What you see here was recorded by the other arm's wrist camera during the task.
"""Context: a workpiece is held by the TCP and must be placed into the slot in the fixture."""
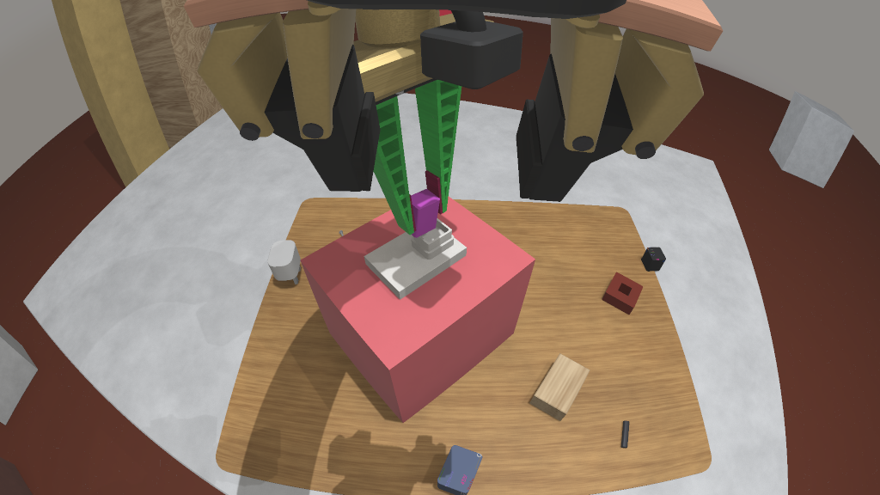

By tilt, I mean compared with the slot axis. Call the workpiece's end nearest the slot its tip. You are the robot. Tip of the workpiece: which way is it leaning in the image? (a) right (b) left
b
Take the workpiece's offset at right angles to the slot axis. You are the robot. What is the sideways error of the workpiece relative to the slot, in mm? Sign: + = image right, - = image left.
-10.5 mm
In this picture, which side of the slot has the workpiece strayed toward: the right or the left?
It has strayed toward the left.
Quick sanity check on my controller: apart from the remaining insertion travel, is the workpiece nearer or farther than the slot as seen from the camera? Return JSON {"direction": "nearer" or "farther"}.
{"direction": "nearer"}
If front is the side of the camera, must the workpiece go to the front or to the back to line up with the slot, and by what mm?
To the back, 8.3 mm.
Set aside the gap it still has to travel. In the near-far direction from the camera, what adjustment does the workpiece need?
Move it farther from the camera.
